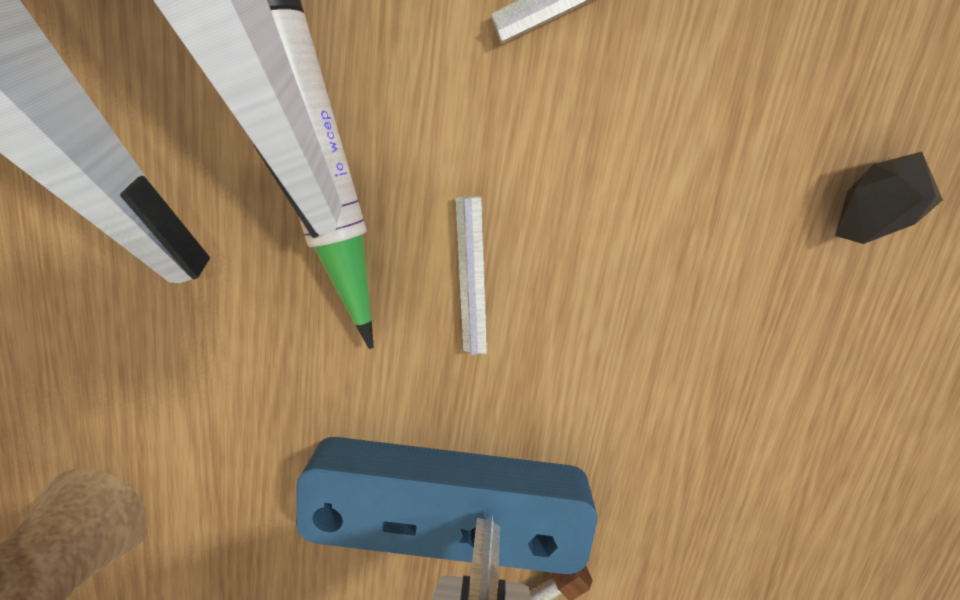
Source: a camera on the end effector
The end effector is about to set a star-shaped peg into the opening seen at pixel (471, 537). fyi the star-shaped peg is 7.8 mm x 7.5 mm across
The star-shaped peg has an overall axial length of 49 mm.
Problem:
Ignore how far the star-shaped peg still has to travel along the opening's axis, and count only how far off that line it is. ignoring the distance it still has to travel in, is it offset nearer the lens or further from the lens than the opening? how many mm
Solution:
nearer the lens, 8.6 mm
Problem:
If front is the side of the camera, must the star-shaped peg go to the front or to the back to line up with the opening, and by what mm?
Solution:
To the back, 8.6 mm.
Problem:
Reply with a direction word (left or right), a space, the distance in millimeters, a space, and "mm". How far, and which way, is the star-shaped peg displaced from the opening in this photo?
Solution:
right 5.0 mm
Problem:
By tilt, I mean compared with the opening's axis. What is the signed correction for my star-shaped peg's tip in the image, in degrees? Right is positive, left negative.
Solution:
-2.3°
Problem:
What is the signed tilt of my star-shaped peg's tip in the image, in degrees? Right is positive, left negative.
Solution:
2.3°
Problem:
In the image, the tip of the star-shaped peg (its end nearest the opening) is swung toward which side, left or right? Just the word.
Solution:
right
